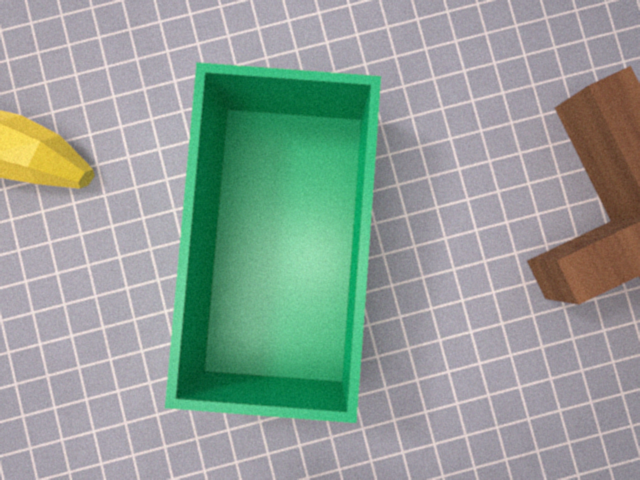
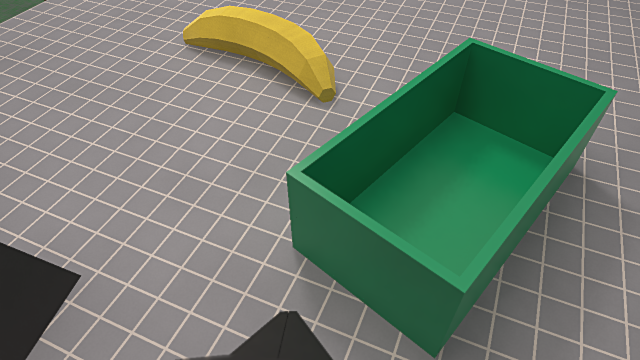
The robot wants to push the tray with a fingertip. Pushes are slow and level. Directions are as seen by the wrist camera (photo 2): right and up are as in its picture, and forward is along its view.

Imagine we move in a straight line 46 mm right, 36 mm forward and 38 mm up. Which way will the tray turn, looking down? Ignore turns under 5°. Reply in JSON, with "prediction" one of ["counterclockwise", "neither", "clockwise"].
{"prediction": "neither"}

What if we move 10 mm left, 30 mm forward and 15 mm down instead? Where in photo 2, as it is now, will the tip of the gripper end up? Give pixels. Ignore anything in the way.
[269, 338]
